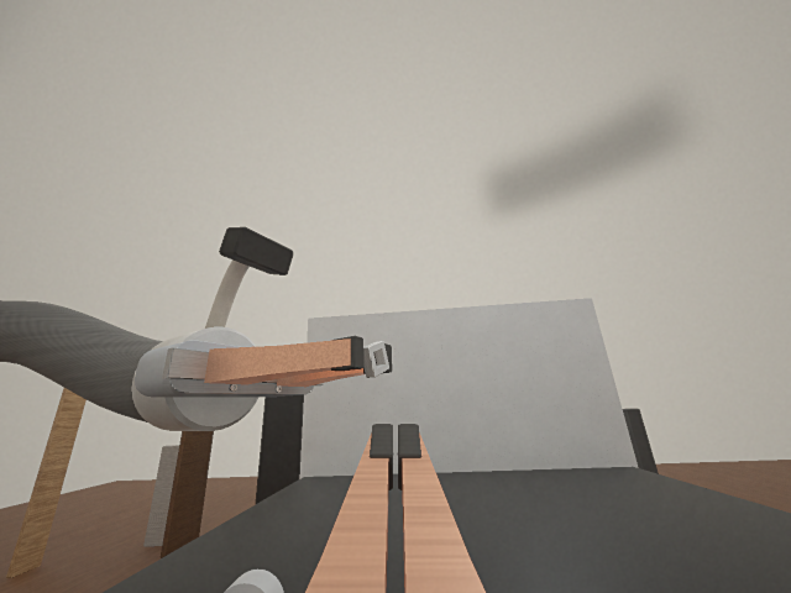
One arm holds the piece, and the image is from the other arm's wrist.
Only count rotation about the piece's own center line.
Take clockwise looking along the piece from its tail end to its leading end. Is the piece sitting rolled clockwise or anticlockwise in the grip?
clockwise
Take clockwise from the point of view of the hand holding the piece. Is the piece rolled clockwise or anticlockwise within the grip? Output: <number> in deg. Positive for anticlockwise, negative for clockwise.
-21
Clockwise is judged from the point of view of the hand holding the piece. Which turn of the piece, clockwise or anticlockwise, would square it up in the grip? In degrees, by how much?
anticlockwise, 21 degrees
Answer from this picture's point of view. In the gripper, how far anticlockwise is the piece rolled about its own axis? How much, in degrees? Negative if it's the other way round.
21
